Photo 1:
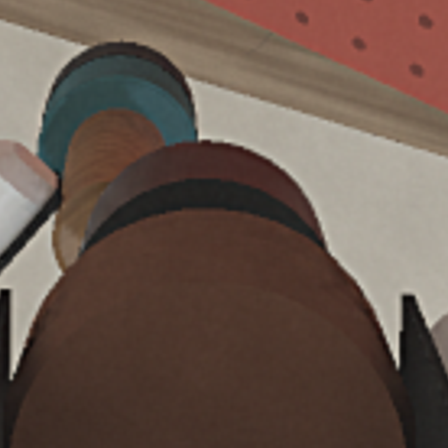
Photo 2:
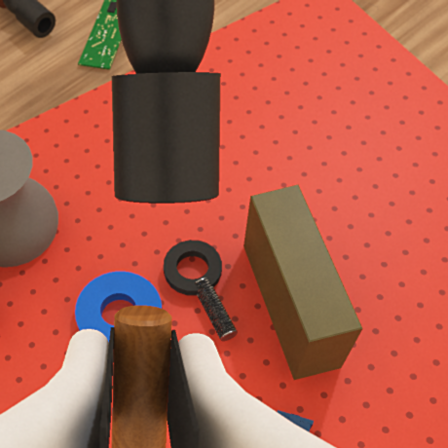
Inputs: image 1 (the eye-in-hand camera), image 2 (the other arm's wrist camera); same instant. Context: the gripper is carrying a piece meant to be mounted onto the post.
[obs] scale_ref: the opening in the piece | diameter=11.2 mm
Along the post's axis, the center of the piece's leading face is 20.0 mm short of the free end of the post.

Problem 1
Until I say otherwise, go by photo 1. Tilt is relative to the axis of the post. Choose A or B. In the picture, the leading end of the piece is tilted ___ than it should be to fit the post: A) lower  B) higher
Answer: A

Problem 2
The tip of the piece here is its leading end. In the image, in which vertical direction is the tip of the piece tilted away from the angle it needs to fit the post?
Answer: Down

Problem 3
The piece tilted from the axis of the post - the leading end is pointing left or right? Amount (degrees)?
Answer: Right, 1.2°

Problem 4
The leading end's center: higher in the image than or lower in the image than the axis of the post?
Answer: Higher

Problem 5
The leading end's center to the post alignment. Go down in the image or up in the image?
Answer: Down
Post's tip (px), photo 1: (111, 241)
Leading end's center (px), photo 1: (203, 260)
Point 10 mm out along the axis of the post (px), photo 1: (109, 267)
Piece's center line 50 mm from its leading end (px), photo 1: (206, 418)
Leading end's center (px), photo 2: (166, 196)
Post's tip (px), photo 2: (143, 312)
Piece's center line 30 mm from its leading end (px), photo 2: (165, 20)
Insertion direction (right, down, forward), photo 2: [-0.02, 0.96, 0.27]
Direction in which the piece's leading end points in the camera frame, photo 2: [0.02, 0.97, 0.25]
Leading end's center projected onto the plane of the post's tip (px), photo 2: (162, 301)
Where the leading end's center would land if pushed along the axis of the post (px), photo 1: (197, 209)
